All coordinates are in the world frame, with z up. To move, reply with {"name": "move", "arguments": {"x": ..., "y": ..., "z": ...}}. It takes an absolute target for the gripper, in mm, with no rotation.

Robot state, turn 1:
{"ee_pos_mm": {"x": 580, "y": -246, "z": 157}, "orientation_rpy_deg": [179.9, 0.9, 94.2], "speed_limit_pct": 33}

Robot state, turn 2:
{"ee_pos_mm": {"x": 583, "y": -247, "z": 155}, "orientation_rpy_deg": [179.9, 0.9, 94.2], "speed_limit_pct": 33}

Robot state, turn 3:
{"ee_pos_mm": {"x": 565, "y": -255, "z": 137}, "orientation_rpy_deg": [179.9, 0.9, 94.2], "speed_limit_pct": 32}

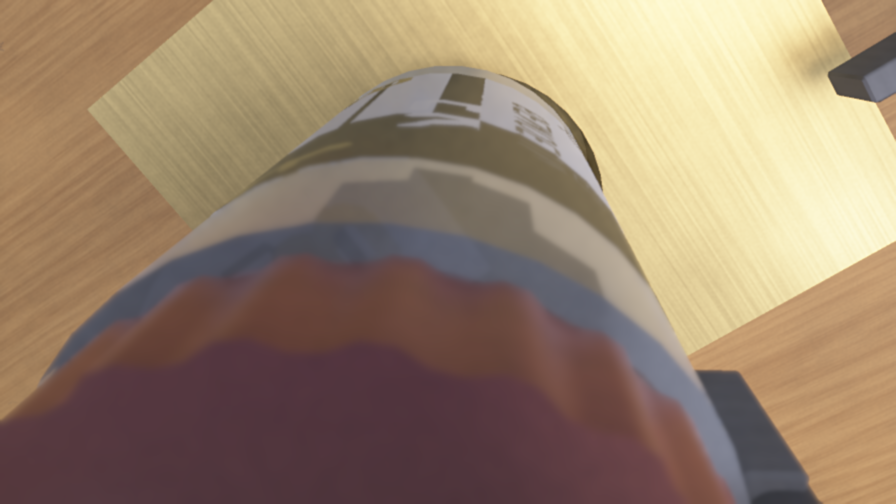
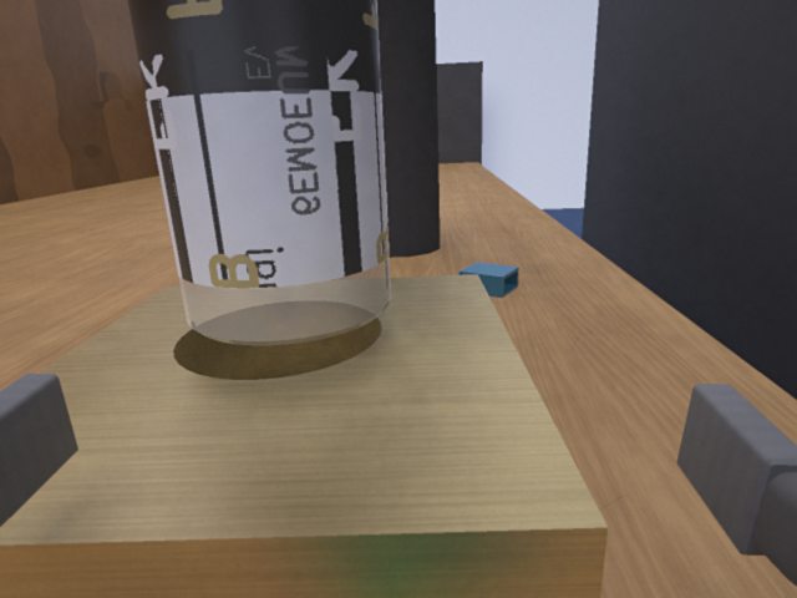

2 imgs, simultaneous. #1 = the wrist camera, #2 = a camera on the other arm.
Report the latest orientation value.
[179.9, 0.9, 94.2]
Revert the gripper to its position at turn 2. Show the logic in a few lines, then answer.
Now at {"x": 565, "y": -255, "z": 137}
Move by {"x": 18, "y": 8, "z": 18}
x: 565 + 18 = 583
y: -255 + 8 = -247
z: 137 + 18 = 155
Answer: {"name": "move", "arguments": {"x": 583, "y": -247, "z": 155}}
